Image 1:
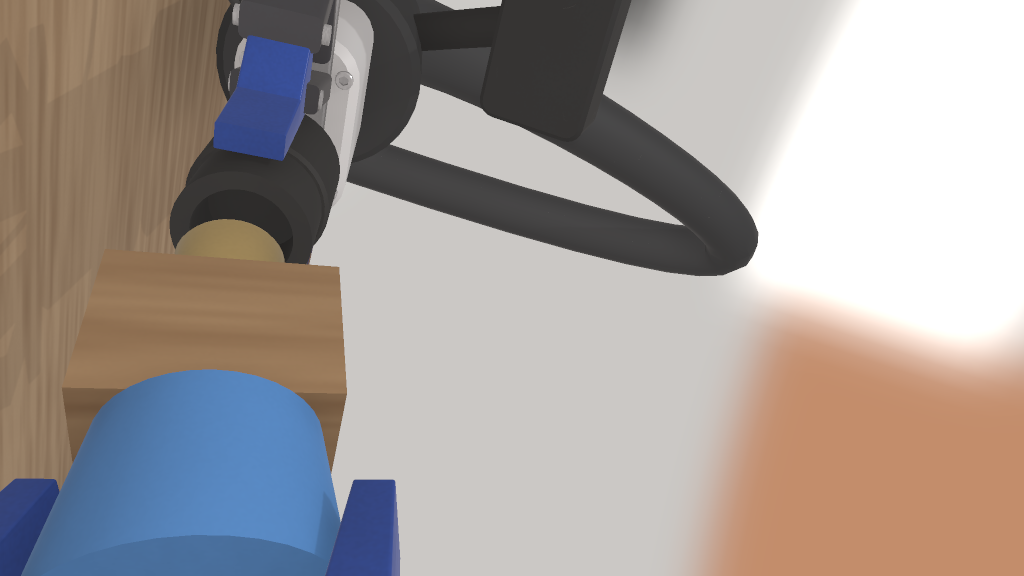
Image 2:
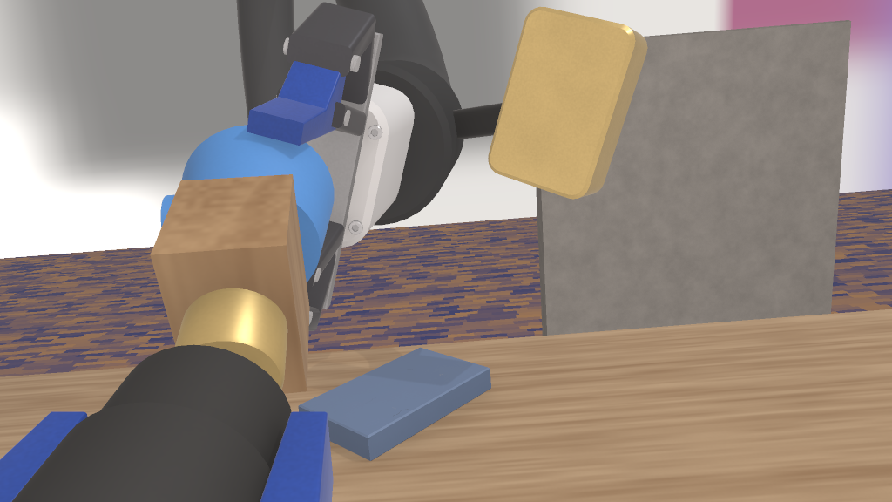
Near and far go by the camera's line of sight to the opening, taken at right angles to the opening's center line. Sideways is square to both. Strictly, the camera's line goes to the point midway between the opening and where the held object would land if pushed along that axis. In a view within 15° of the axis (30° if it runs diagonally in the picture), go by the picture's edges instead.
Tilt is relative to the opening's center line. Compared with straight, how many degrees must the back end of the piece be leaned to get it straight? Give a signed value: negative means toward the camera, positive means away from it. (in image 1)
-5.8°

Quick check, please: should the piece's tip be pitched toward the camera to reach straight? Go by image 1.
No

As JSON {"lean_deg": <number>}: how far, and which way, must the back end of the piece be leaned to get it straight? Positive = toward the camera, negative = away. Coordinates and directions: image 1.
{"lean_deg": 5.8}

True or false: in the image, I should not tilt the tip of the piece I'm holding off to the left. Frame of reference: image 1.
True

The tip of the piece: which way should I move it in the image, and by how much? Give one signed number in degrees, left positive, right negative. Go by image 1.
-11.7°

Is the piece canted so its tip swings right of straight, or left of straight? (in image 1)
Left
